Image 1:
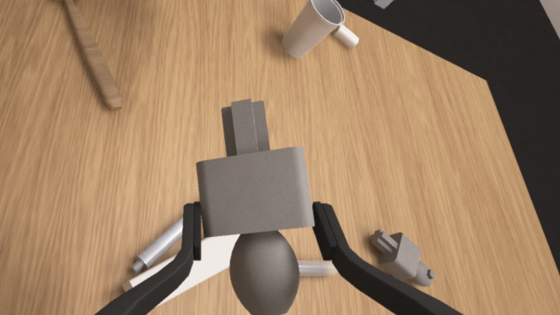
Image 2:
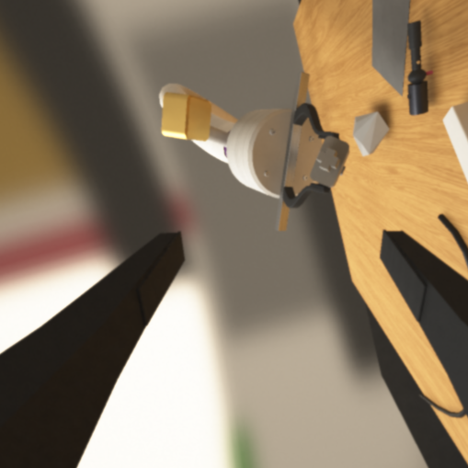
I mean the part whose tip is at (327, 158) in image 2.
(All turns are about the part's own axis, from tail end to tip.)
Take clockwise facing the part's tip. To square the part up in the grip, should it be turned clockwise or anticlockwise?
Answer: anticlockwise
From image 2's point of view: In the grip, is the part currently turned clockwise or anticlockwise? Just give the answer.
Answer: clockwise
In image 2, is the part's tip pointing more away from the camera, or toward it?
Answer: toward
